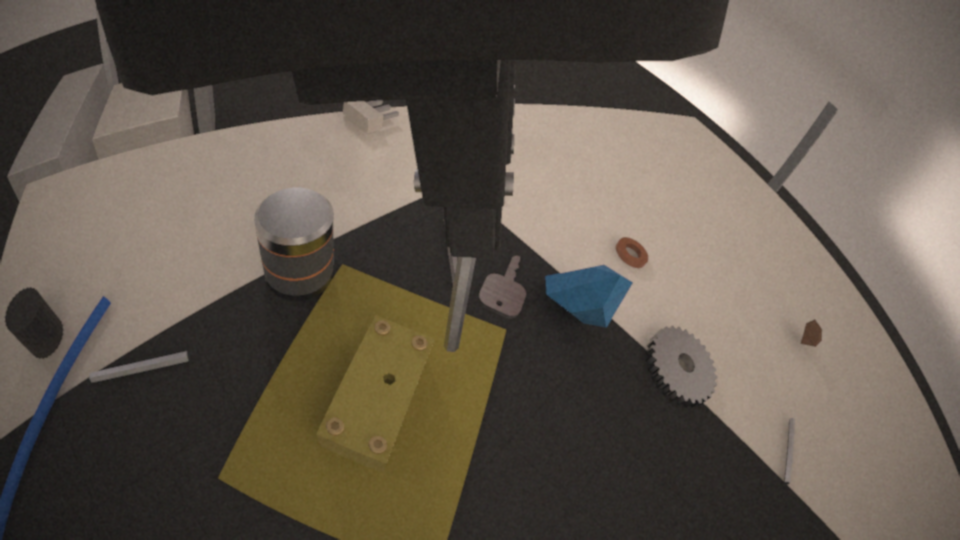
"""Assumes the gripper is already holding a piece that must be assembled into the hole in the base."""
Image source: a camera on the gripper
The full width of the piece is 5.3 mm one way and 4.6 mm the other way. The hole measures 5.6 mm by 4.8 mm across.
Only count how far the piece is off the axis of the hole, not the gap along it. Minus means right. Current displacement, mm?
-18.1 mm
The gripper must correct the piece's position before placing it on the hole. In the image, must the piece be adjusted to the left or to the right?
To the left
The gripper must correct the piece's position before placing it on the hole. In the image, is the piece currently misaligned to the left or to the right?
To the right
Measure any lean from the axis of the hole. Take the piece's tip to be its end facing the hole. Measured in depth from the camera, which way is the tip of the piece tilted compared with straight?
Toward the camera
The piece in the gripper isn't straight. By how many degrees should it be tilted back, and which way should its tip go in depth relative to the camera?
17°, tip away from the camera
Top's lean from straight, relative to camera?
17° away from the camera.
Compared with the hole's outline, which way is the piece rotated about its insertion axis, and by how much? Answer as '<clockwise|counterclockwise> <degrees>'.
counterclockwise 10
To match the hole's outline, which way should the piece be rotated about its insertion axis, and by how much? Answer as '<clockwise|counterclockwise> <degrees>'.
clockwise 10
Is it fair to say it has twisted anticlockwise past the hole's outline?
Yes
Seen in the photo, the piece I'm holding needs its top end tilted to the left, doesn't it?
No
